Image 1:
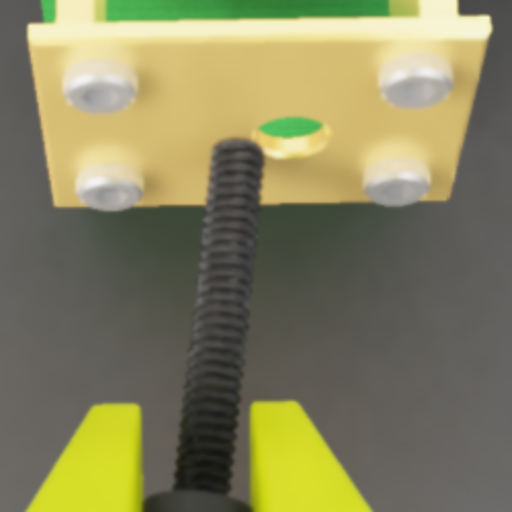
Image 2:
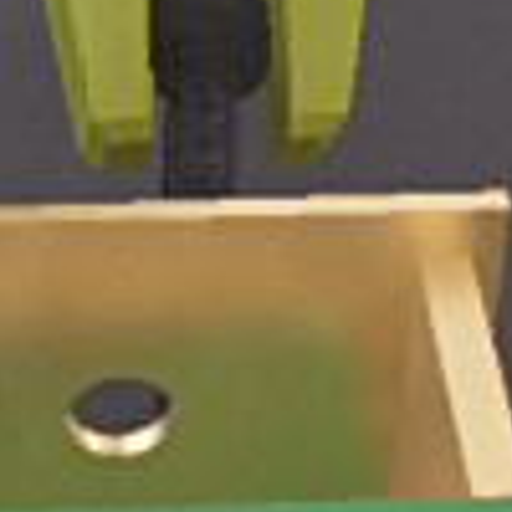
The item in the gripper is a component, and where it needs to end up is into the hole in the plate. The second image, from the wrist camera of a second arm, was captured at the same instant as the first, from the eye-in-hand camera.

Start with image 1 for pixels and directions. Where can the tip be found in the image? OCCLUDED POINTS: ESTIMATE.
[238, 150]

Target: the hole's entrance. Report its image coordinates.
[291, 137]

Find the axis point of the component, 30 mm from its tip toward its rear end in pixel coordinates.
[204, 465]

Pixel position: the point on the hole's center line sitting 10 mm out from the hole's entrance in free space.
[295, 239]

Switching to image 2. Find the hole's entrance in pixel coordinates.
[118, 395]

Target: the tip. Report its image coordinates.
[193, 405]

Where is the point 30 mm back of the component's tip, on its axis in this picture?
[202, 92]

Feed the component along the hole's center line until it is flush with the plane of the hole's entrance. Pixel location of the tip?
[193, 410]

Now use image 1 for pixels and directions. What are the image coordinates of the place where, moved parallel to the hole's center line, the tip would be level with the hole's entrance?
[238, 146]

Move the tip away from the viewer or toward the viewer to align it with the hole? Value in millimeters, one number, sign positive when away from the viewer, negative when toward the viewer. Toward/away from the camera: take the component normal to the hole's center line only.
-1

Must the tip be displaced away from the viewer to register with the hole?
No

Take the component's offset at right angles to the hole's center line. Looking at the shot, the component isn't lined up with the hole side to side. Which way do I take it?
Right

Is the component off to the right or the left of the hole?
It's off to the left.

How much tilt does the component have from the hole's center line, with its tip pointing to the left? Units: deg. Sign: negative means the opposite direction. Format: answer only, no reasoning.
-7

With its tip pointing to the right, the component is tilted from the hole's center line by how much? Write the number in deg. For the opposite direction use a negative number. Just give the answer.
+7
